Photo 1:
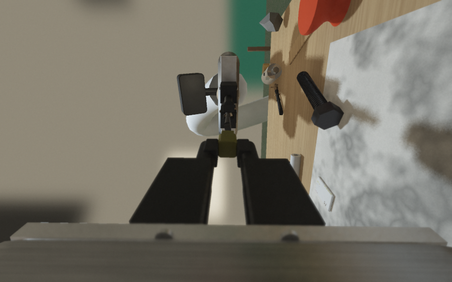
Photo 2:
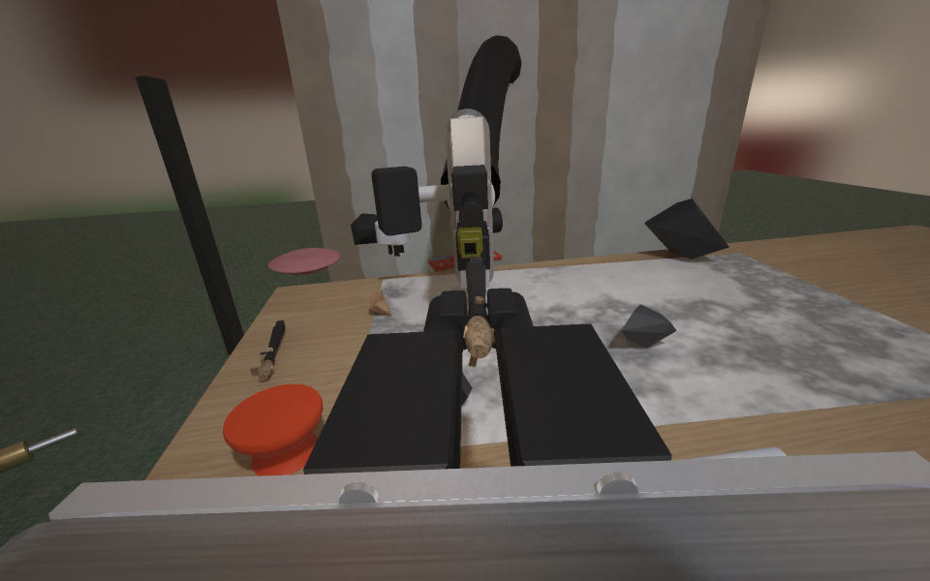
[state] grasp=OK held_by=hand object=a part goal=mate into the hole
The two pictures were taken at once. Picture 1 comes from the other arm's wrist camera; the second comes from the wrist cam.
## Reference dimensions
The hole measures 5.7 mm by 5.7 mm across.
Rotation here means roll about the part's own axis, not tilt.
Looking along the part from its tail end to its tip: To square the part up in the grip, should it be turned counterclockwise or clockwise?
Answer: counterclockwise

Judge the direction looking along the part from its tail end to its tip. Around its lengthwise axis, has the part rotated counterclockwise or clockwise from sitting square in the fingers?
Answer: clockwise

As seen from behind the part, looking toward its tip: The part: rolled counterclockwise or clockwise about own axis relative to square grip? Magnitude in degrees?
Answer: clockwise, 15 degrees
